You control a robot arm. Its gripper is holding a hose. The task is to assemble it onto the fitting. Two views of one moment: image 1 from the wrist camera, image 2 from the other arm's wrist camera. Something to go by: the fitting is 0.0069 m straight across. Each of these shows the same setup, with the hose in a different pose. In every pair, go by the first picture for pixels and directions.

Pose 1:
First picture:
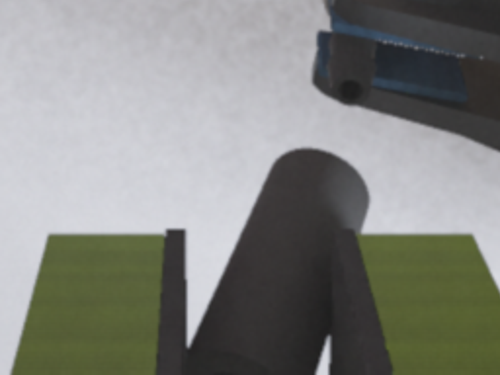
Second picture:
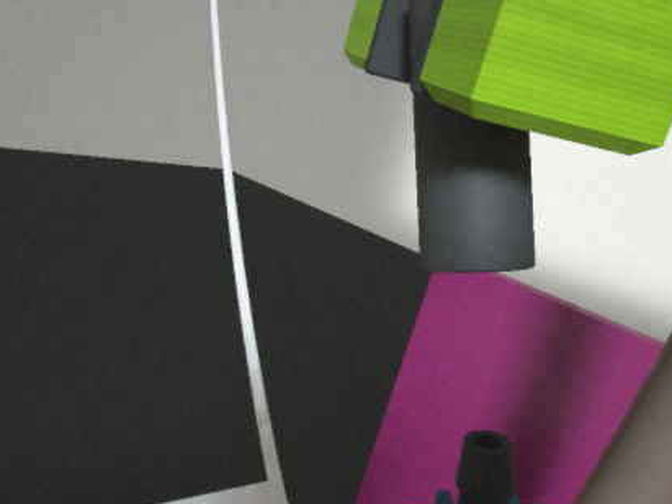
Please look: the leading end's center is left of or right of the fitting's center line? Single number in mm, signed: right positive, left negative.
-3
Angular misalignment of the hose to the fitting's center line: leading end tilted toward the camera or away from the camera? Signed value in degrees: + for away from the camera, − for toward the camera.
-0.3
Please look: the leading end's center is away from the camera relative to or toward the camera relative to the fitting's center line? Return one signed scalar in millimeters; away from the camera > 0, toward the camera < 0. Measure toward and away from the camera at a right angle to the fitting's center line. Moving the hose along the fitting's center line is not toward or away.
1

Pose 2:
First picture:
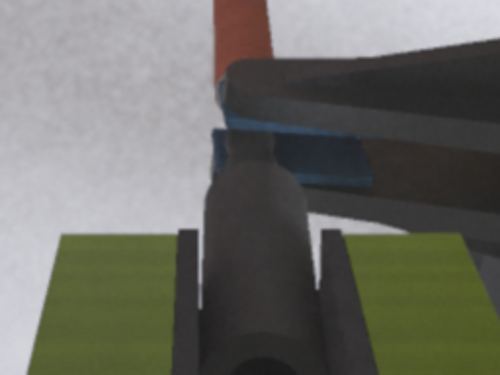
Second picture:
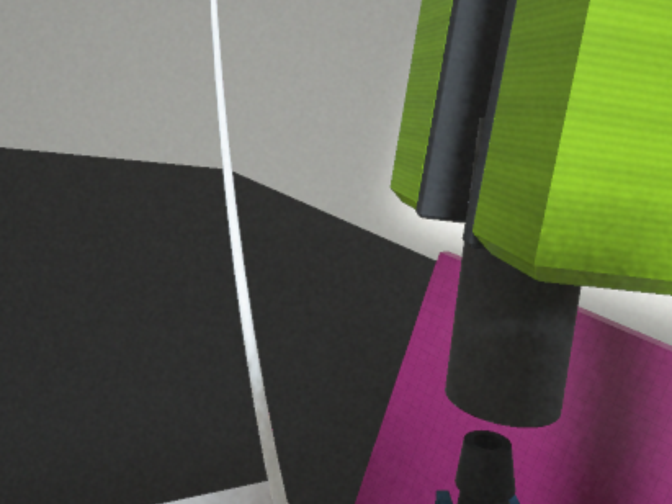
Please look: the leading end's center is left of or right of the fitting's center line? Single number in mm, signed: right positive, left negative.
0
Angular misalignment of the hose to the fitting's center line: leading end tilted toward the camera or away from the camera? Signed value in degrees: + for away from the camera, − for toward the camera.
5.1
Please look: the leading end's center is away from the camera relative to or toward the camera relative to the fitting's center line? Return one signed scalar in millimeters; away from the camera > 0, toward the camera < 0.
-1

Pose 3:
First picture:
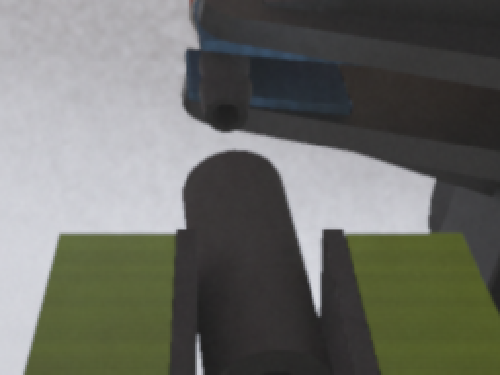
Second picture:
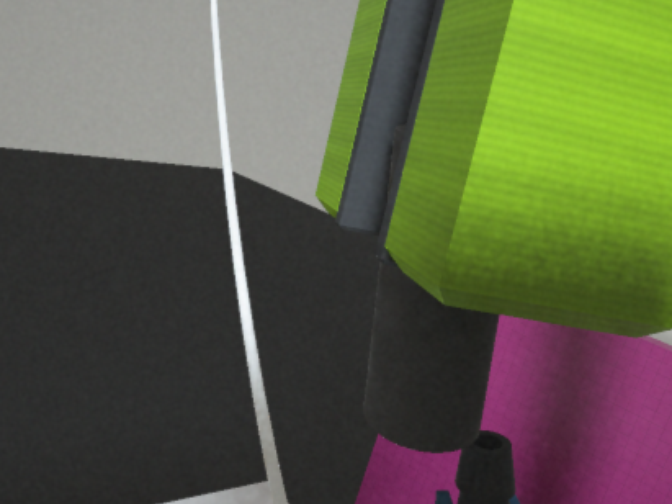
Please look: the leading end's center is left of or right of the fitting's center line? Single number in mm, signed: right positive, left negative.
0
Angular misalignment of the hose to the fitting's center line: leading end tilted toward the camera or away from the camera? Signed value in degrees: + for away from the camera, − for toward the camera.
3.1
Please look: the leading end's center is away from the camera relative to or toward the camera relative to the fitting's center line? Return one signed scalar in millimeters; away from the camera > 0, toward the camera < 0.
9
